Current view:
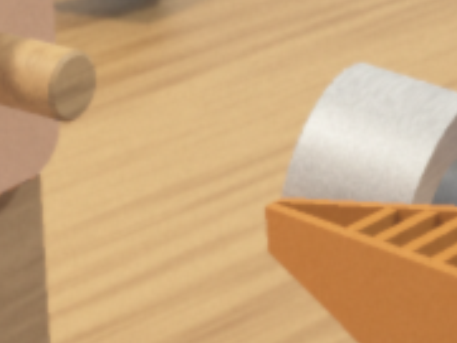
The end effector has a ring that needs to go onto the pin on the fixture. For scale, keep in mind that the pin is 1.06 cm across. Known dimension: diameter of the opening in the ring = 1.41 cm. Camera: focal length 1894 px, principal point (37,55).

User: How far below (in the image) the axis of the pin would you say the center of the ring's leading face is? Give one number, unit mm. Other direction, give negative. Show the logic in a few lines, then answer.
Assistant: Leading end at (330,169), pin at (75,87)
Gap along the axis ≈ 44.7 mm
Pushed straight on, it lands at (66,101)
Its miss has a component of 15.9 px toward the bottom of the picture
Scale that way ≈ 6.99 px/mm
Offset = 15.9 / 6.99 = 2.3 mm
So: 2.3
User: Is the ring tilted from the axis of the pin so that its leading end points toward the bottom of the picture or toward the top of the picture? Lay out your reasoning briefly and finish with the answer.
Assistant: Leading end at (330,169)
10 mm back along its center line: (402,194)
If it were straight, that would be at (397,187)
The difference has a component of 6.2 px toward the bottom of the picture
At about 8.03 px/mm, that's 6.2 / 8.03 = 0.8 mm
Its rear end leans asin(0.8 / 10) = 5° that way, so its leading end points toward the top of the picture
So: up
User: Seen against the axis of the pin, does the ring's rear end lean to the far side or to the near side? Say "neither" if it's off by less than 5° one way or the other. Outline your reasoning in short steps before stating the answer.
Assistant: Leading end at (330,169)
10 mm back along its center line: (402,194)
If it were straight, that would be at (397,187)
The difference has a component of 7.2 px to the far side
At about 3.95 px/mm, that's 7.2 / 3.95 = 1.8 mm
Its rear end leans asin(1.8 / 10) = 10° that way, so its leading end points to the near side
So: far side
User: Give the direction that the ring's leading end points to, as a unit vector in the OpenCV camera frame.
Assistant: [-0.82, -0.28, 0.50]
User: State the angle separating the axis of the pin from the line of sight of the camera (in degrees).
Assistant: 51°
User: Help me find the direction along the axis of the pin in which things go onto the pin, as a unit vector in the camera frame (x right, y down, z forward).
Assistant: [-0.74, -0.18, 0.65]
